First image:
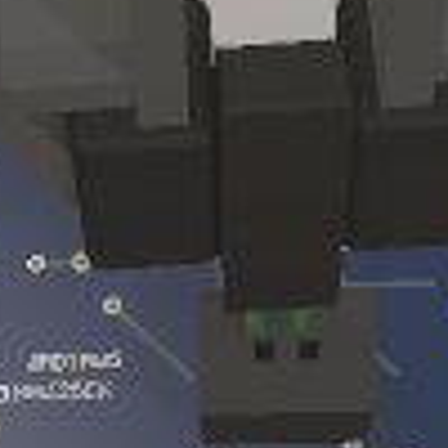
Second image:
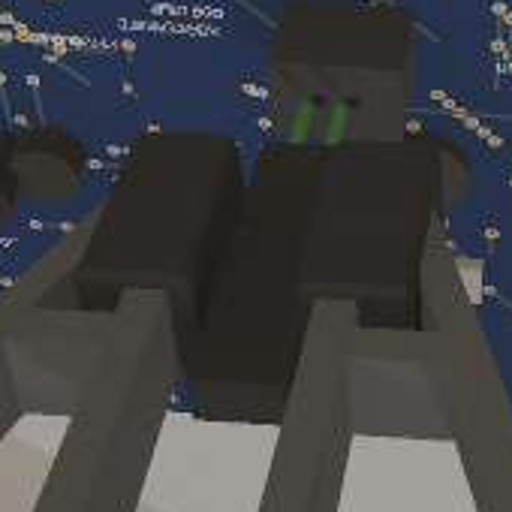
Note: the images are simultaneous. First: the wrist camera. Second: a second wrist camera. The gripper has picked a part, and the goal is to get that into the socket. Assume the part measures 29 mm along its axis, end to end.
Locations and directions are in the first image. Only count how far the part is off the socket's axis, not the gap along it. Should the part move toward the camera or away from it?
toward
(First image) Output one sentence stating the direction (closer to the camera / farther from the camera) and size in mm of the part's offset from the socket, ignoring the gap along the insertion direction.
The part is 0.8 mm farther from the camera.
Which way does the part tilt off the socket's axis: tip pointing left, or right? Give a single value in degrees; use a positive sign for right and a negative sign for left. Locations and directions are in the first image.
1
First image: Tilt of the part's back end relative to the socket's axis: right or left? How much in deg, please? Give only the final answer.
Left, 1°
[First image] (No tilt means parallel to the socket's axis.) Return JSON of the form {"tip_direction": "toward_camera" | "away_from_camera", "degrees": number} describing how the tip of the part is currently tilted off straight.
{"tip_direction": "toward_camera", "degrees": 7}
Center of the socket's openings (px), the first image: (286, 349)
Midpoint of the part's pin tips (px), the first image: (277, 326)
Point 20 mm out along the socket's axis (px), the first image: (298, 234)
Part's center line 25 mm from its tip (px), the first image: (283, 112)
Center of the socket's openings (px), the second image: (335, 102)
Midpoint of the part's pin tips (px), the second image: (324, 107)
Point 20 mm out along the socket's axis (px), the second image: (287, 317)
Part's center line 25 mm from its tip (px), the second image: (252, 359)
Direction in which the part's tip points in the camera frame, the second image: [0.11, -0.60, 0.79]
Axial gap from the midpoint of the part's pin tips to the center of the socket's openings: 1.5 mm
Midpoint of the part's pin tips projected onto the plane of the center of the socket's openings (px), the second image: (327, 93)
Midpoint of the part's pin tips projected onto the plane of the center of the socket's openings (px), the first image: (276, 334)
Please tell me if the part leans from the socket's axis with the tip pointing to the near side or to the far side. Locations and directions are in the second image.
Far side
